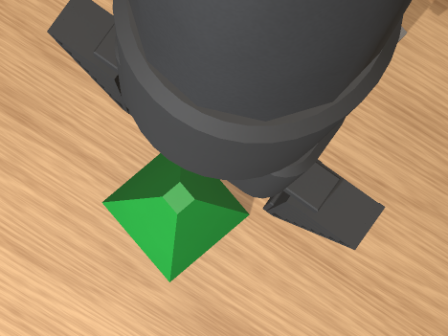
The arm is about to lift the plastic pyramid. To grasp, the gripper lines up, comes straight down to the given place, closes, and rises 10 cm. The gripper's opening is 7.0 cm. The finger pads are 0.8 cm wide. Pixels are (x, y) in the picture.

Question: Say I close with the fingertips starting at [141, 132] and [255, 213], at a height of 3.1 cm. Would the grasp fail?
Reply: Yes.
